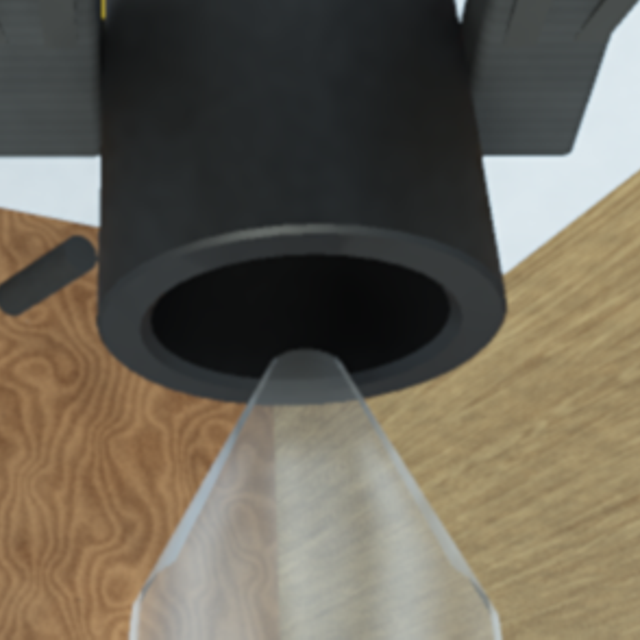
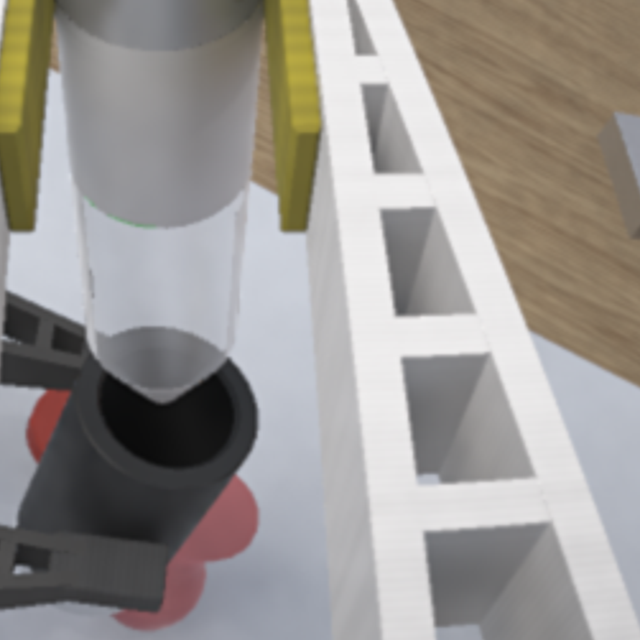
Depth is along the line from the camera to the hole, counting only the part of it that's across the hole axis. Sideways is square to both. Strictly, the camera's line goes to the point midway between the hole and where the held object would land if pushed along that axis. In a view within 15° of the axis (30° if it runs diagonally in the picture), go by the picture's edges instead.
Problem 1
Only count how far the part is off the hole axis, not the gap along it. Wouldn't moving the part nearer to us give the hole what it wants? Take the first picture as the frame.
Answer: No

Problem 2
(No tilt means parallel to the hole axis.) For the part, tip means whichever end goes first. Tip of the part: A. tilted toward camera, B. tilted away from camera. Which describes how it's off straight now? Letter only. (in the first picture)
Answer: B

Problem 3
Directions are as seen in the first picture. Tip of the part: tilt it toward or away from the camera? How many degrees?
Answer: Toward, 16°

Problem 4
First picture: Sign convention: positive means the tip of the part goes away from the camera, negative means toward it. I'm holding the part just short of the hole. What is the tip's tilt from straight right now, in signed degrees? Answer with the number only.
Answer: 16

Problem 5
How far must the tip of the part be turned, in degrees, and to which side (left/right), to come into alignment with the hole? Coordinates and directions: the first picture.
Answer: 2 degrees, left

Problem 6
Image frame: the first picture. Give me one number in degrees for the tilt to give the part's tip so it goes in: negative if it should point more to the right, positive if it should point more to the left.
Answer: +2°

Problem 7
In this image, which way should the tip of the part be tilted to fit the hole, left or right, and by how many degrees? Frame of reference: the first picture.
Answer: Left, 2 degrees
